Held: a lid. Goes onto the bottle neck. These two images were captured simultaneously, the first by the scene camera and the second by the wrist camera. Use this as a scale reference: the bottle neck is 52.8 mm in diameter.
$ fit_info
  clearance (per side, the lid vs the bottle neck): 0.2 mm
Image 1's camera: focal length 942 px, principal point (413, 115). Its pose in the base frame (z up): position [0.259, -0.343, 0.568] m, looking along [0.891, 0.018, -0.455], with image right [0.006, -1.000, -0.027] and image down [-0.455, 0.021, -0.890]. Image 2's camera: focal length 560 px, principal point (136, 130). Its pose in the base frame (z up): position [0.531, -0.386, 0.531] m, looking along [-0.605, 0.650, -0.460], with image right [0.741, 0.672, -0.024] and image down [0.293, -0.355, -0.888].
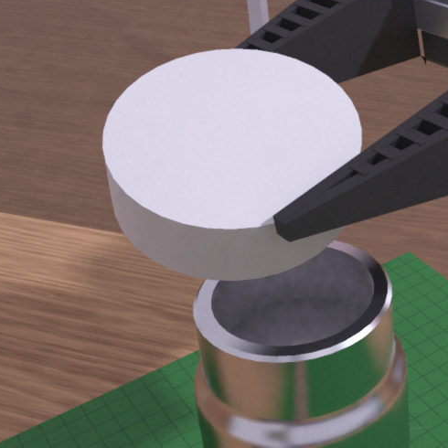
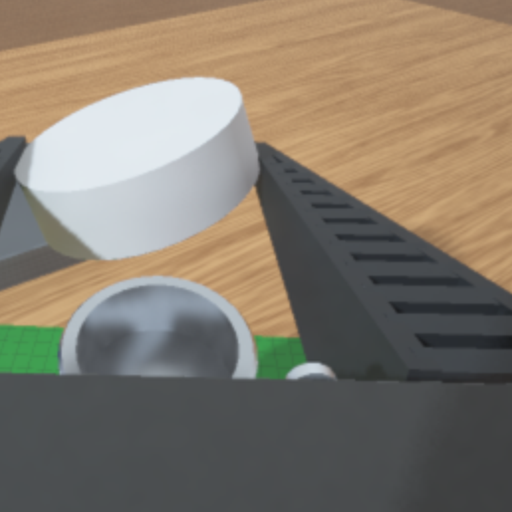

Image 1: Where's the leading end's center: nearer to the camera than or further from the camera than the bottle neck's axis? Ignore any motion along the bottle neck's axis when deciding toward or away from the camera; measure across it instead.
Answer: nearer
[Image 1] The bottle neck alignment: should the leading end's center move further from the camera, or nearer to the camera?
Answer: further
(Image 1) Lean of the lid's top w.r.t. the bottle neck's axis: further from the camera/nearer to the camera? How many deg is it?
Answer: nearer, 17.6 degrees
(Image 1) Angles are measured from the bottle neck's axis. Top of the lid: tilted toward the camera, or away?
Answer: Toward
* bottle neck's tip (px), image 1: (293, 291)
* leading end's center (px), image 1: (237, 183)
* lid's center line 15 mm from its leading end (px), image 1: (235, 139)
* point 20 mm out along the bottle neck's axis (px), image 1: (286, 228)
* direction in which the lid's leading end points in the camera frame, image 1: [-0.10, 0.72, 0.68]
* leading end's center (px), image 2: (148, 188)
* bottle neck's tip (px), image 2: (156, 341)
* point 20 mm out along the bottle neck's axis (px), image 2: (156, 284)
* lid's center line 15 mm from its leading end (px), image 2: (129, 137)
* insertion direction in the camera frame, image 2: [0.02, 0.89, 0.46]
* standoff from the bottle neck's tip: 39.9 mm
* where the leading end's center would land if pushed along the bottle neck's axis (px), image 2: (150, 305)
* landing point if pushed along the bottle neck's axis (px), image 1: (254, 316)
